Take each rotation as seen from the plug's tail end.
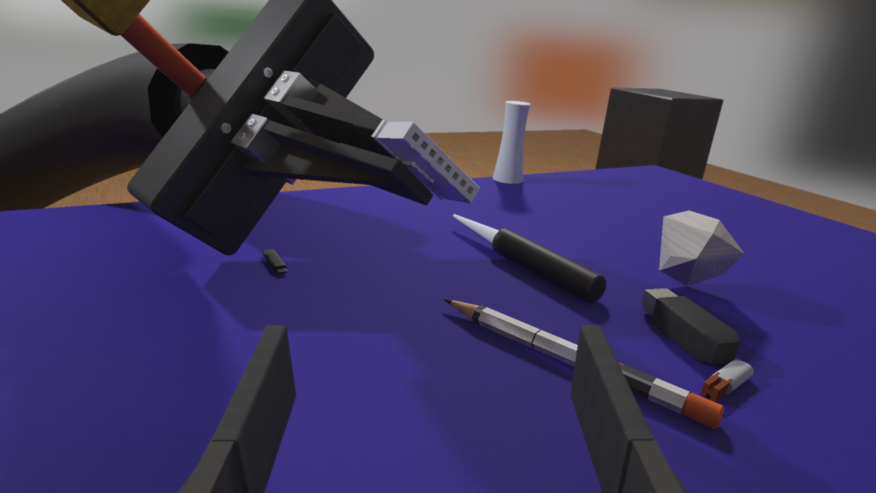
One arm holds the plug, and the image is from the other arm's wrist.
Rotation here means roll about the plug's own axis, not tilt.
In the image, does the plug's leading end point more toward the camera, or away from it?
toward
